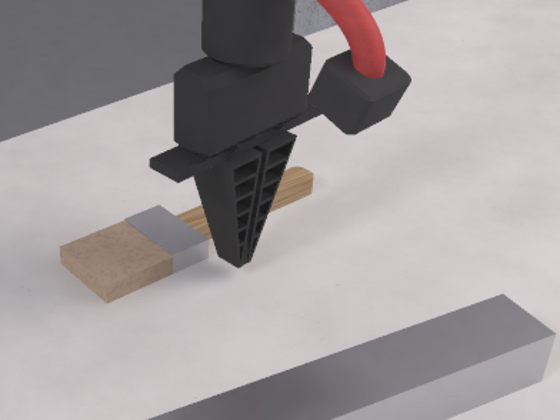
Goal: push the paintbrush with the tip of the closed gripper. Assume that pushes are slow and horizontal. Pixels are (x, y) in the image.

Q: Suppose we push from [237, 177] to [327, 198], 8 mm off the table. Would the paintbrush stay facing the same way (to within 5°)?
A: No.
